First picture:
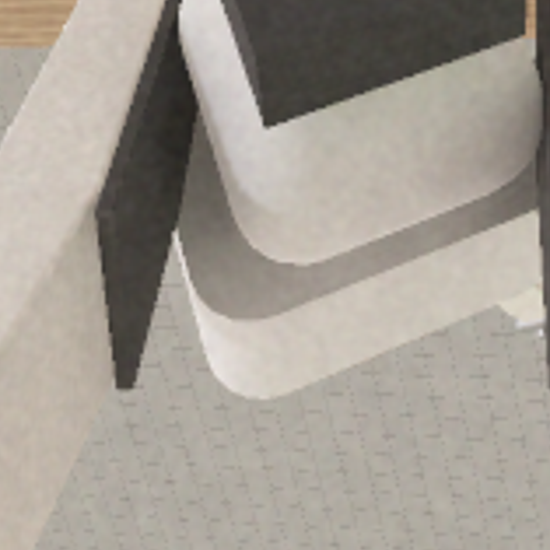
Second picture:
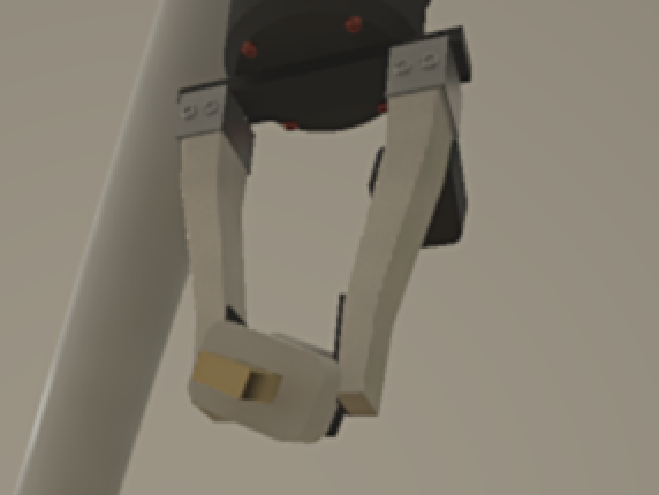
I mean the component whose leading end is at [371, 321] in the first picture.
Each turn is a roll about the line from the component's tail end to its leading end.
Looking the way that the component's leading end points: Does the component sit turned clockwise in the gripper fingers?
no
